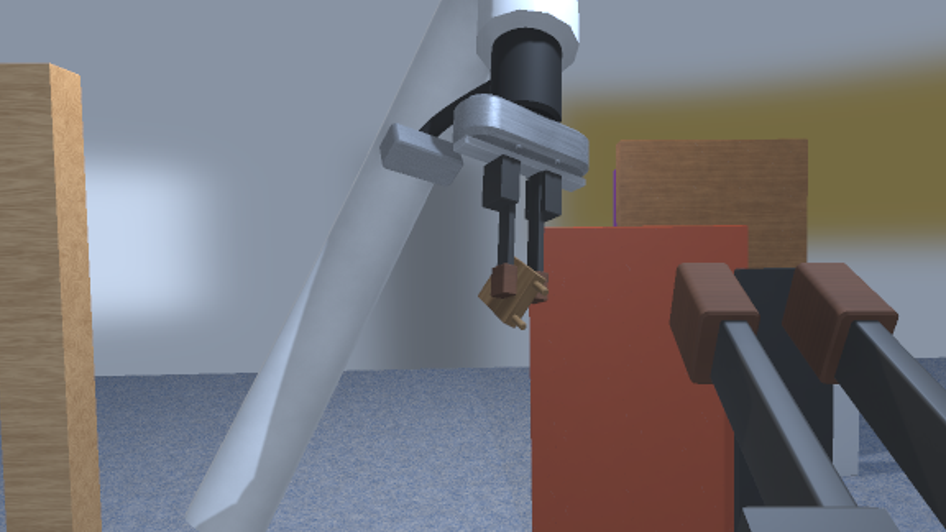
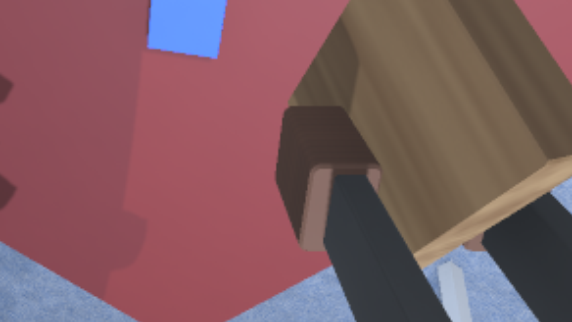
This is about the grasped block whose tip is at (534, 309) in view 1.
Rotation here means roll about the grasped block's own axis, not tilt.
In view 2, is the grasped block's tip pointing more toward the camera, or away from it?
away

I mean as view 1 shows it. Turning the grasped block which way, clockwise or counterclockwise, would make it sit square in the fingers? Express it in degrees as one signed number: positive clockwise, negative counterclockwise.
-15
